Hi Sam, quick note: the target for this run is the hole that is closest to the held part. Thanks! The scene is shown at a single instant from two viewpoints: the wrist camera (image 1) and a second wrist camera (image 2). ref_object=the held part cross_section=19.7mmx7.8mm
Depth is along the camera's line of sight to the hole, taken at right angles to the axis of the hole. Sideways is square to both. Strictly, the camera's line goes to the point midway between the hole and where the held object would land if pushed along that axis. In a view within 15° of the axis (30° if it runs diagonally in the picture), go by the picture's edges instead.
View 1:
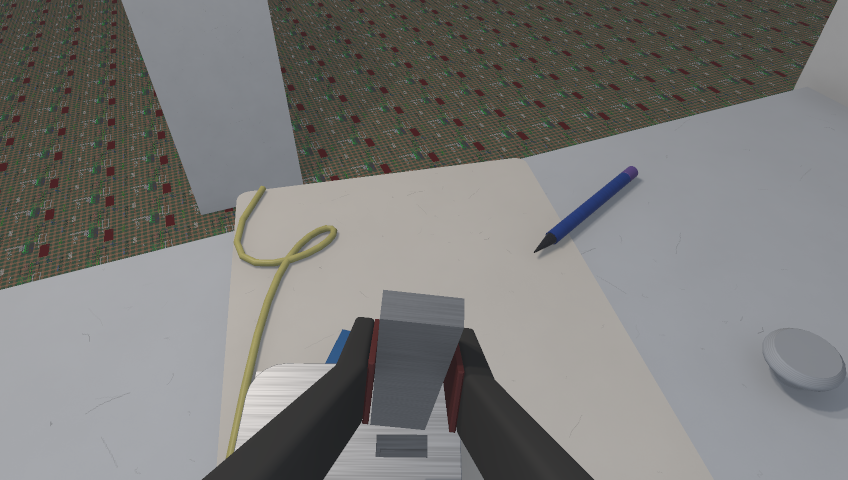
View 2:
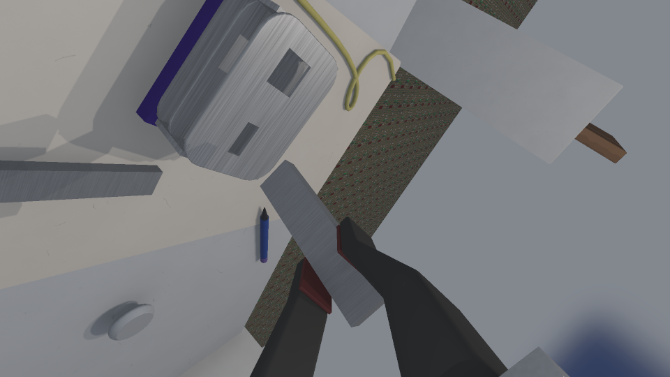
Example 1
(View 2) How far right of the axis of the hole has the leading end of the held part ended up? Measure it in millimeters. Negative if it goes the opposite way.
-0.3
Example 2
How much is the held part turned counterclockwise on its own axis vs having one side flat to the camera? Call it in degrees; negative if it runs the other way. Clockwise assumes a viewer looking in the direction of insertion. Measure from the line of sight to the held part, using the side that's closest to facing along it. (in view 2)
19
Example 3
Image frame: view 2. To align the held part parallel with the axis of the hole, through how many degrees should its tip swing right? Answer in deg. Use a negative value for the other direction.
-7
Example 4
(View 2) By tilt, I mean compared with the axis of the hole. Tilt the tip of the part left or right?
Left
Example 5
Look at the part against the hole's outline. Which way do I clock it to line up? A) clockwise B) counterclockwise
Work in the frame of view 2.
B
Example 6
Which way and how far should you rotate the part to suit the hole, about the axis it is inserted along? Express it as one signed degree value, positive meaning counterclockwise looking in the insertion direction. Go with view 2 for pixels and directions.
+3°
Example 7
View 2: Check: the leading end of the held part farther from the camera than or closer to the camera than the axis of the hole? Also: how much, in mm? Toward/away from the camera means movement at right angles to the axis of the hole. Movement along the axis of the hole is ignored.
0.3 mm closer
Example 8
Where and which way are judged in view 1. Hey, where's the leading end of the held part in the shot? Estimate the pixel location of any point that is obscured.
(398, 416)
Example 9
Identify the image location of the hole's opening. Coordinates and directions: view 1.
(401, 445)
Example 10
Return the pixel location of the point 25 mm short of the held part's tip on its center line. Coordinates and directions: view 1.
(403, 393)
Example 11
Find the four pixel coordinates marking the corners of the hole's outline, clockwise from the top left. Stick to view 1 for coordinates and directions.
(376, 434), (427, 434), (427, 457), (375, 457)
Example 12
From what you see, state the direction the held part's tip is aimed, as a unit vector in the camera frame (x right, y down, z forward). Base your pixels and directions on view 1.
[-0.09, 0.56, 0.82]
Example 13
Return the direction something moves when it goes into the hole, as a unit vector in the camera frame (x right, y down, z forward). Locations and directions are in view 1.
[0.02, 0.60, 0.80]
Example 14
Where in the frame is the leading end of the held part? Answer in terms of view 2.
(276, 175)
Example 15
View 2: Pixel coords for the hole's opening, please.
(243, 139)
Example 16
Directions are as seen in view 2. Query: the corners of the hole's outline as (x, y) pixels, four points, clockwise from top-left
(248, 121), (259, 127), (239, 156), (227, 152)
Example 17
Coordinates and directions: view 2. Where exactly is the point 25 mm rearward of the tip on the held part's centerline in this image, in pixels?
(300, 208)
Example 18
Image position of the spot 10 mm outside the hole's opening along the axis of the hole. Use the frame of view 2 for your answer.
(252, 149)
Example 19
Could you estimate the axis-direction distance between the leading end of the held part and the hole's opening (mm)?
35.0
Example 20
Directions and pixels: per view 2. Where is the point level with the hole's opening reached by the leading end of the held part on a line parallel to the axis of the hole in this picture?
(242, 139)
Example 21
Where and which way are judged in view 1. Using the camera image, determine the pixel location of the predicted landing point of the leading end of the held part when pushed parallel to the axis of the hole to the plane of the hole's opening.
(402, 446)
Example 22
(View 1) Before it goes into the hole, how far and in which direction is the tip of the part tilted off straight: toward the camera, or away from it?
4° away from the camera
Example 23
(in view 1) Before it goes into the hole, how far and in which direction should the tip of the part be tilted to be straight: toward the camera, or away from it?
4° toward the camera
